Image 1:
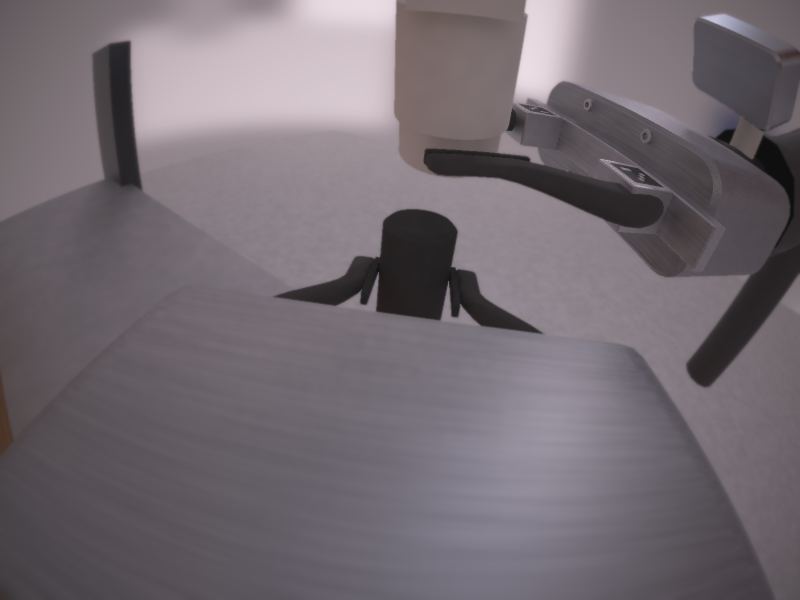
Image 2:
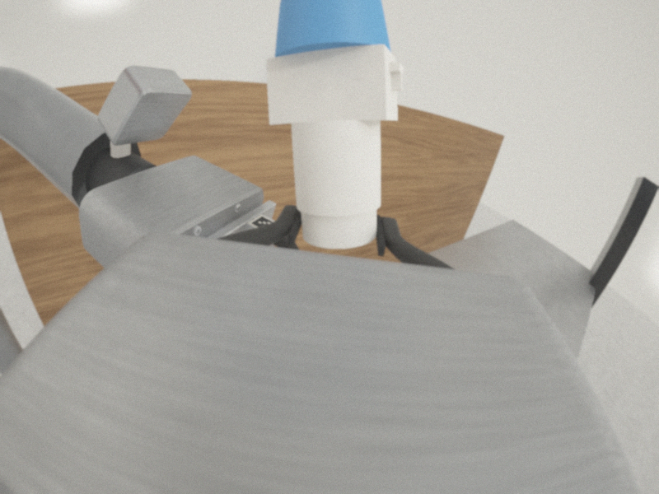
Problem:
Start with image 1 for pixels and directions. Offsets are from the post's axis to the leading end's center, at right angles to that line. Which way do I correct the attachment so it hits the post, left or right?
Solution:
left
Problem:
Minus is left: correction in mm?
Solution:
-5.2 mm
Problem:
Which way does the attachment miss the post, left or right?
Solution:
right
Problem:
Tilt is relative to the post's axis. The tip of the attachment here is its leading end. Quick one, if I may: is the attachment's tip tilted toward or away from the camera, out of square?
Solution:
Away
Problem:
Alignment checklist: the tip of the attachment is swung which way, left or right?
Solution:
right
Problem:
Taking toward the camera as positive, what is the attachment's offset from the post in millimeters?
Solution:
-0.9 mm
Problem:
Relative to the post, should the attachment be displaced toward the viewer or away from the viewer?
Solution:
Toward the viewer
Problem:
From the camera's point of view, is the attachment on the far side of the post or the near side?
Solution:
The far side
